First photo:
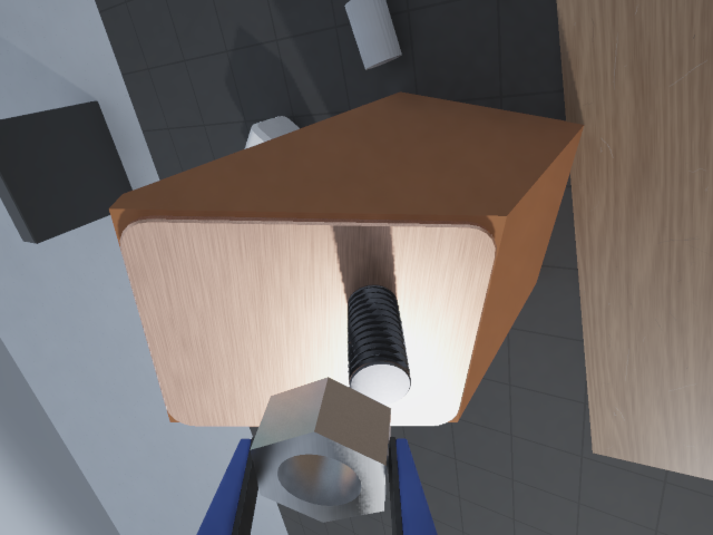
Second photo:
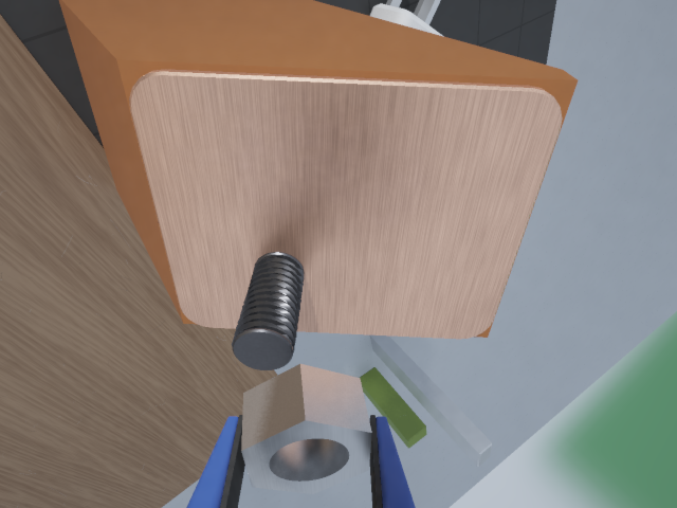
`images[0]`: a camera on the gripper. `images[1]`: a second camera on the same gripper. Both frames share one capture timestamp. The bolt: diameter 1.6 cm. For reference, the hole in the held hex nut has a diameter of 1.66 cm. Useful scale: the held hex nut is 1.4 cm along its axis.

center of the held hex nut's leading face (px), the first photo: (331, 424)
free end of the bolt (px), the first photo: (380, 385)
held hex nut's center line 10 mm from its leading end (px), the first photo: (322, 464)
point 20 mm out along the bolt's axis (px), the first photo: (387, 458)
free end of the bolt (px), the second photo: (262, 352)
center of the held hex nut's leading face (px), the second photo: (304, 404)
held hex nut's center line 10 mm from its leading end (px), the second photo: (308, 444)
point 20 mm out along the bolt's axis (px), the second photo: (247, 424)
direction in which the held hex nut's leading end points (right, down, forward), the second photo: [-0.14, -0.61, 0.78]
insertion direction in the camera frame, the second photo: [0.03, -0.61, 0.79]
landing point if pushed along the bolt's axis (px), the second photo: (309, 359)
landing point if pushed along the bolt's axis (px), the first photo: (332, 379)

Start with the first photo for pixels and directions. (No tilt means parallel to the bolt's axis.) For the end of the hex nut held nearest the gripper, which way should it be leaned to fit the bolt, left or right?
right

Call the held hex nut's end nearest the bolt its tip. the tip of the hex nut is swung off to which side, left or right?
right

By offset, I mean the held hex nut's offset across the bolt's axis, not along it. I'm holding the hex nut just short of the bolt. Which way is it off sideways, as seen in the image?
Left.

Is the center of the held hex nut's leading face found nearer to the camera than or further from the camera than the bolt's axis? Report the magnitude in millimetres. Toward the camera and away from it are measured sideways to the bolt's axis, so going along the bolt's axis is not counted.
nearer, 3 mm

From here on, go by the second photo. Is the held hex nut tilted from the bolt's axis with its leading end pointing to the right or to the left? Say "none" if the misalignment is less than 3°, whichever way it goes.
left

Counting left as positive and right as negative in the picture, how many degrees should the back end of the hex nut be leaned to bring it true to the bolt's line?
10°
